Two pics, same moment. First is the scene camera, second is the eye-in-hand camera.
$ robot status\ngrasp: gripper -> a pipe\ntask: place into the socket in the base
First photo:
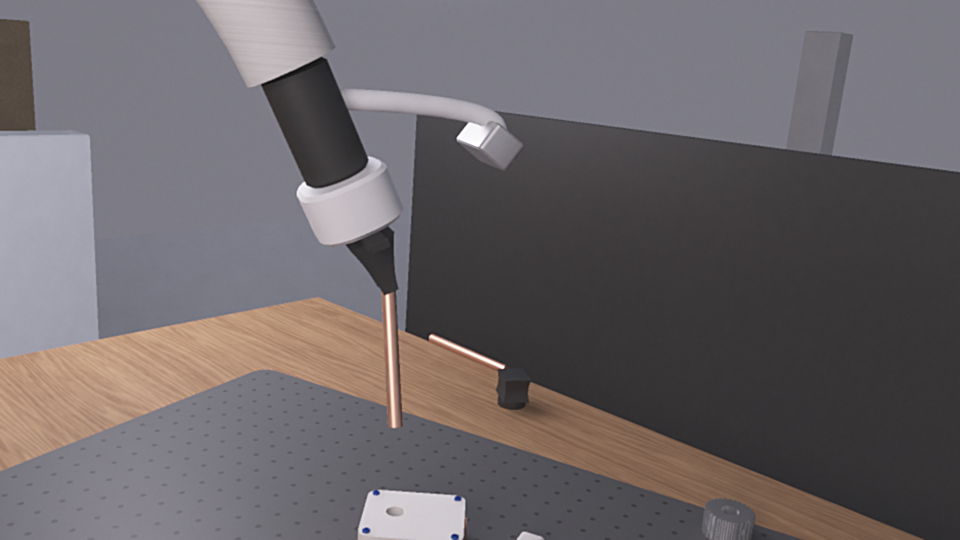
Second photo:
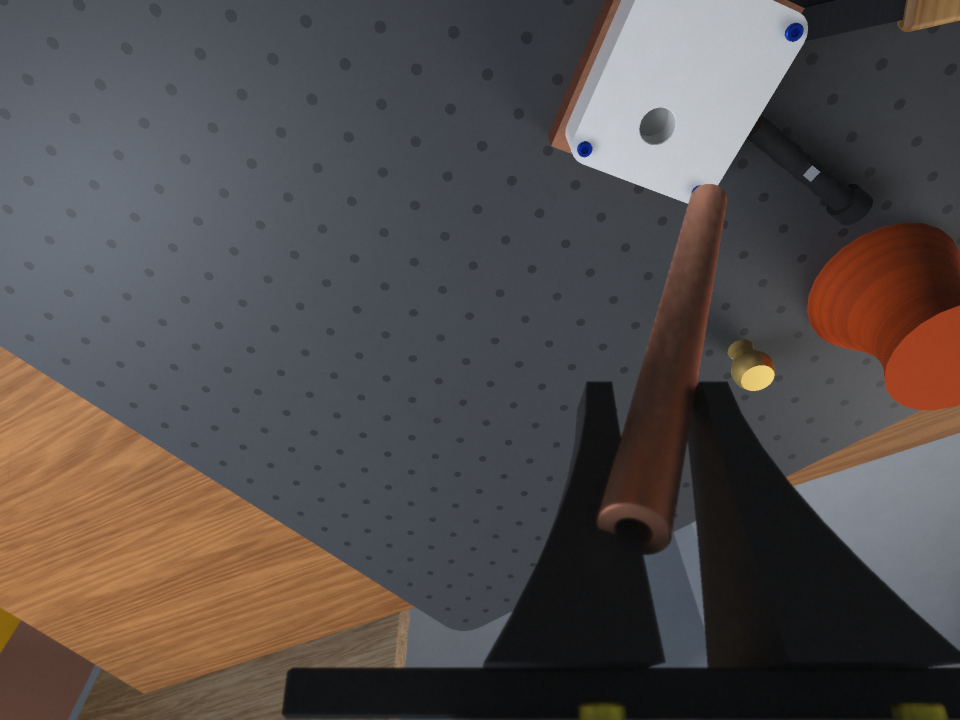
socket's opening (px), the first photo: (395, 511)
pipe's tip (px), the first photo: (395, 426)
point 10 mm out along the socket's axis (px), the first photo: (396, 498)
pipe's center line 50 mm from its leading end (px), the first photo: (391, 352)
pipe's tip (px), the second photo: (708, 201)
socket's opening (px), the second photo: (657, 126)
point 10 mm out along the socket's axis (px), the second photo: (664, 134)
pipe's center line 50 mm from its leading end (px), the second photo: (689, 280)
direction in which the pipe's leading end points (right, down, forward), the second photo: [0.36, -0.56, 0.75]
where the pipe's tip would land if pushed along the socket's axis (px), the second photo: (655, 135)
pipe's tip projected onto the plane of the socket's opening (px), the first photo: (391, 511)
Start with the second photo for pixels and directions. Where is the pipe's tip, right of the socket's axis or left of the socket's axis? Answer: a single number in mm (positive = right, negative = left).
-0.2
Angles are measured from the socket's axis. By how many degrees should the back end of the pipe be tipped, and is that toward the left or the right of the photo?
21°, toward the right.
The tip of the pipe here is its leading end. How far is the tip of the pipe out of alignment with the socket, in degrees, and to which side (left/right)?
21 degrees, right
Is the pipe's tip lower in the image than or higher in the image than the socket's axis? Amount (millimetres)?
lower, 3.1 mm
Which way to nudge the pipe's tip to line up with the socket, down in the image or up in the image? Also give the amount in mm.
up, 3.1 mm
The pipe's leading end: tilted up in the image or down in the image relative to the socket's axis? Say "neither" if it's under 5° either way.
neither
